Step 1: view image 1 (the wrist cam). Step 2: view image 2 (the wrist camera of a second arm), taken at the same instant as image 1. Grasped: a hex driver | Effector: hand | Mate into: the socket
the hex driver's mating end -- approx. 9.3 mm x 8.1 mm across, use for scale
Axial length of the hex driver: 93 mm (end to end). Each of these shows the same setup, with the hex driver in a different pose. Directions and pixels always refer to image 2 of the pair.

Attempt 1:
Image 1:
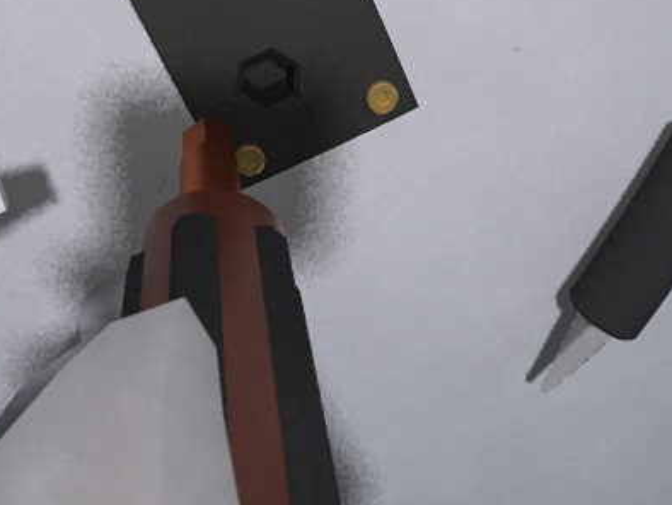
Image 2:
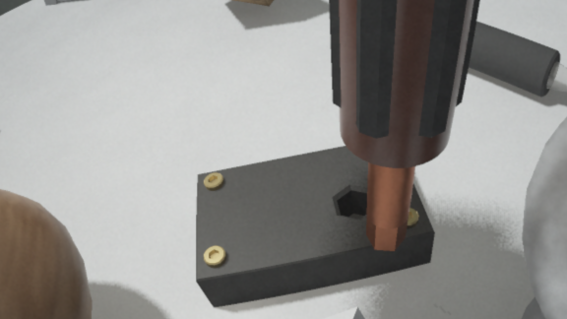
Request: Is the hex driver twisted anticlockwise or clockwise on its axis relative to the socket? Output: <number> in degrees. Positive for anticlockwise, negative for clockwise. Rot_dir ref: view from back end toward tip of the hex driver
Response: +11
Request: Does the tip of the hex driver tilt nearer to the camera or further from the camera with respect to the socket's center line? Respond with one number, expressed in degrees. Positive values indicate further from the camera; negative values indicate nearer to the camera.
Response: +1
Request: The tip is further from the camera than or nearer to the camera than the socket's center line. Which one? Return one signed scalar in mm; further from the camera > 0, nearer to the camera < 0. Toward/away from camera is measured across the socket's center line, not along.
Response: -12.6
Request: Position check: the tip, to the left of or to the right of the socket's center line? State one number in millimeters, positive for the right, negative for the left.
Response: +7.1
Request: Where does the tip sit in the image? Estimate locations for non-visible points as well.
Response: [385, 237]

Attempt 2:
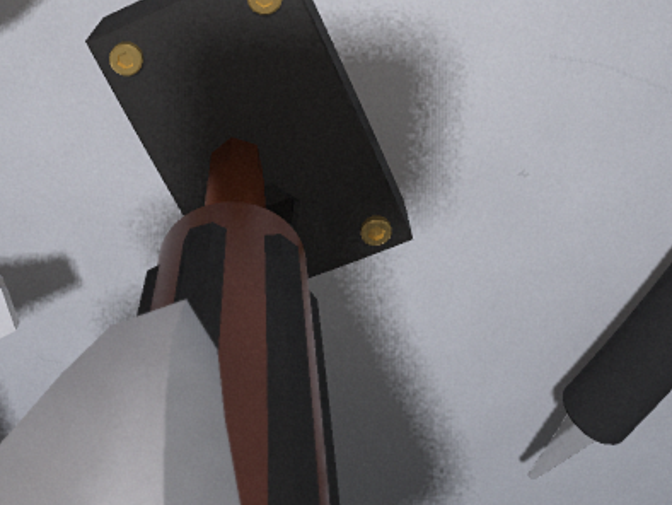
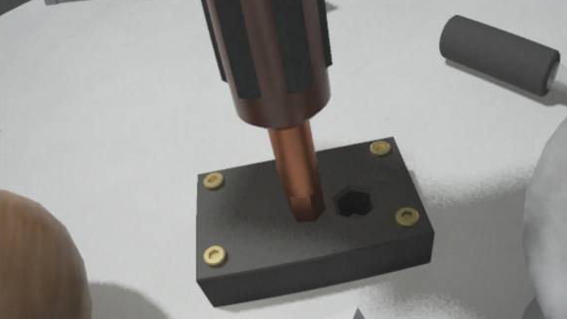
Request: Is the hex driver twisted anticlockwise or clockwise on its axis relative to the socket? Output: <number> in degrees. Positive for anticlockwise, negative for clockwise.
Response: +16
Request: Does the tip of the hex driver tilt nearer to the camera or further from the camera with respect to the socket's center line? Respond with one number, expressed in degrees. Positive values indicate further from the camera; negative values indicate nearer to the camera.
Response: -3
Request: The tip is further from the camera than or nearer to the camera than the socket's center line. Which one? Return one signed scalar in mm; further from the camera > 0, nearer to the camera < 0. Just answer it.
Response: -1.3
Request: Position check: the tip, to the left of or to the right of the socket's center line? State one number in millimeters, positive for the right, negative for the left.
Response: -12.3
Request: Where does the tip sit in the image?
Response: [308, 211]

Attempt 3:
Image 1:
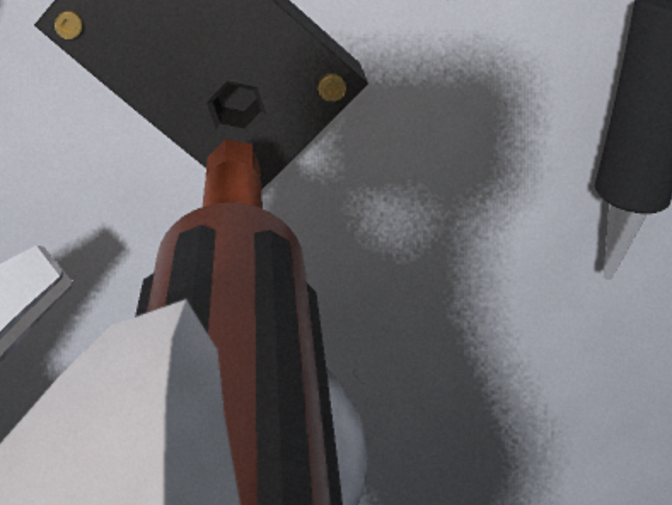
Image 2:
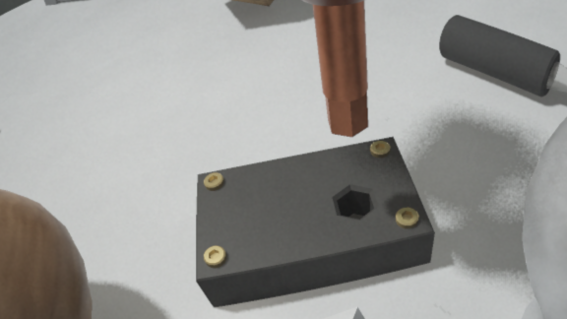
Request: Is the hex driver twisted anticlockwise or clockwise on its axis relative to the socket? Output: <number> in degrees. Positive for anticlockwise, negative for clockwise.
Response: 0
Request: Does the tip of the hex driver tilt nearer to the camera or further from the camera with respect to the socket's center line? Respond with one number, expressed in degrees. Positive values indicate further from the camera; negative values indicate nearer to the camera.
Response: 0
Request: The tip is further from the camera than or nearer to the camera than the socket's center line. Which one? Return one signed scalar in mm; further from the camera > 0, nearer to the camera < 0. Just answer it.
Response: 0.0
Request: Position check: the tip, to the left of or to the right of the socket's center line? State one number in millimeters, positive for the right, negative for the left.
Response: -0.2
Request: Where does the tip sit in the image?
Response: [348, 125]

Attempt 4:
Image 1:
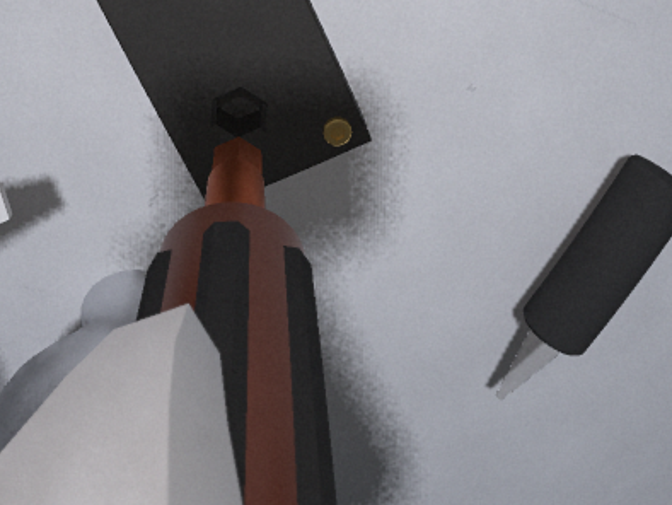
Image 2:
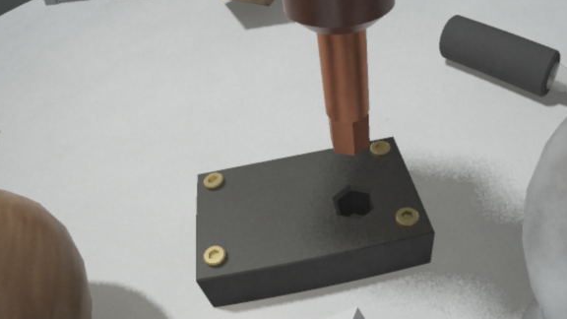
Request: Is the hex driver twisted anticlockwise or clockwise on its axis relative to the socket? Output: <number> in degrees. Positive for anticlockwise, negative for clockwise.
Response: 0
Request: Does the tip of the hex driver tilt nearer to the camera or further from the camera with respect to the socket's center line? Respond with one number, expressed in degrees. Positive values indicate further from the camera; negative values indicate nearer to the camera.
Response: 0
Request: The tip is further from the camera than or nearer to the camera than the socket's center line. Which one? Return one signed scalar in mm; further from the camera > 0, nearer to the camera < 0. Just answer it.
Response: 0.0
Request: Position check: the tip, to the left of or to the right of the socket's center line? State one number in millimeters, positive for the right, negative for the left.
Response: 0.0
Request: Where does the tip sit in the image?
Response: [350, 143]

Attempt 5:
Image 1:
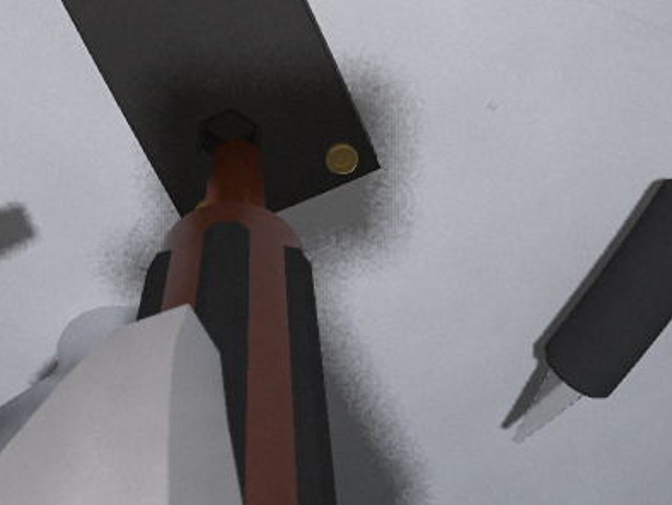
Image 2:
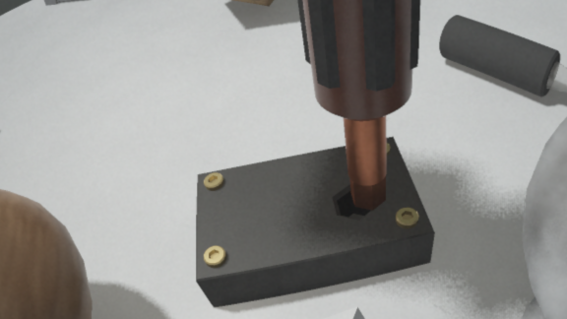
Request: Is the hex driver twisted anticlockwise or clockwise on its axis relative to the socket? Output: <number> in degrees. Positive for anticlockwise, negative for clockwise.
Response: 0
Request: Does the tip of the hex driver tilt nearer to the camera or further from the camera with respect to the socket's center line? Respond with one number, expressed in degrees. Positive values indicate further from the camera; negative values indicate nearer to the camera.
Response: 0
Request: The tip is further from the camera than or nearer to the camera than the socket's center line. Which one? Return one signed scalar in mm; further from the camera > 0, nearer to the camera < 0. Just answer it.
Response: +0.5
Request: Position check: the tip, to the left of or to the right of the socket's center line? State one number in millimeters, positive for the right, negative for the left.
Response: +3.5
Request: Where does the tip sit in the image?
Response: [368, 198]
